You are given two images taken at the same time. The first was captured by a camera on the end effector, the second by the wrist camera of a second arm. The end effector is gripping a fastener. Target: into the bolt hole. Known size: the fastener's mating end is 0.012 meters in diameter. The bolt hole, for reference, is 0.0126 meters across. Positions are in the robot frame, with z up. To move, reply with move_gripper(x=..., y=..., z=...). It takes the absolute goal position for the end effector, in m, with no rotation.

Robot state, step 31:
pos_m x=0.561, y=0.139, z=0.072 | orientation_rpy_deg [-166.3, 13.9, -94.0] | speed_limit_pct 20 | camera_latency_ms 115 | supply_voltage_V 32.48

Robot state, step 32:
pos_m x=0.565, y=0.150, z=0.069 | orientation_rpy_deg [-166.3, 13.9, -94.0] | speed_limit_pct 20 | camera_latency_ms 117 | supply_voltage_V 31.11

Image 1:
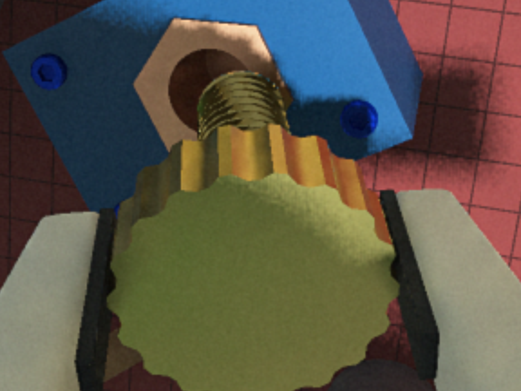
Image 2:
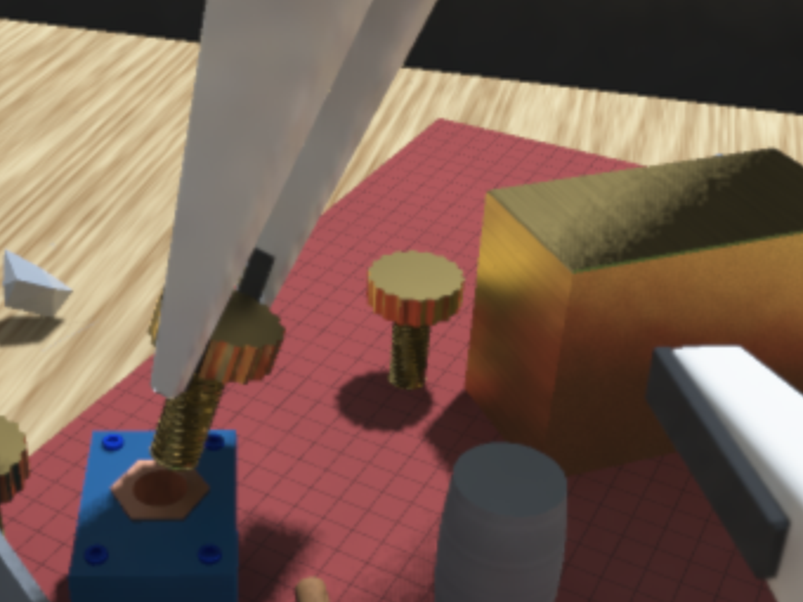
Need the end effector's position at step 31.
x=0.561, y=0.139, z=0.072

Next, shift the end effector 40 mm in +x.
move_gripper(x=0.605, y=0.150, z=0.069)
